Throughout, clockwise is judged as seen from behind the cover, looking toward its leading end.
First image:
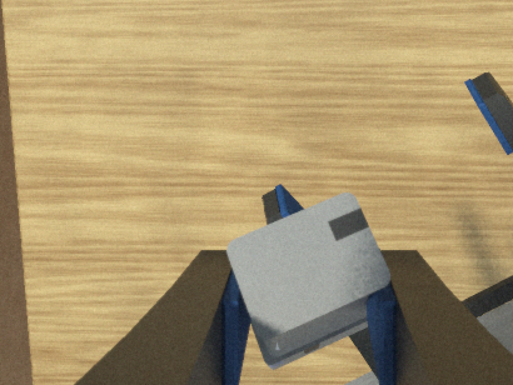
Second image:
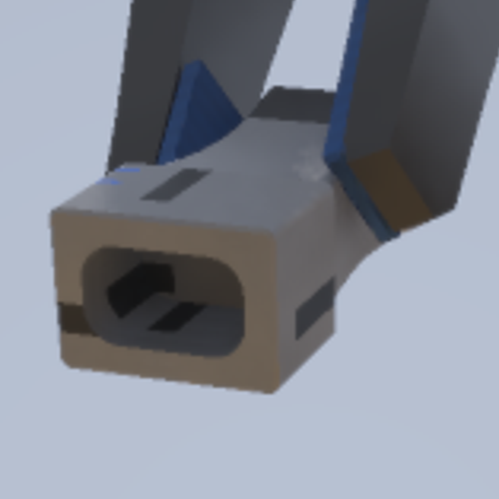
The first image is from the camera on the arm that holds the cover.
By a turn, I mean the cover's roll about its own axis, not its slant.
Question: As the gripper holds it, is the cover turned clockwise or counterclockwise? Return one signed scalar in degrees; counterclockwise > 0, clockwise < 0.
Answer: 23.0
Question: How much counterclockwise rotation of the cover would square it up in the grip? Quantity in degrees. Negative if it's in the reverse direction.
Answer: -23.0
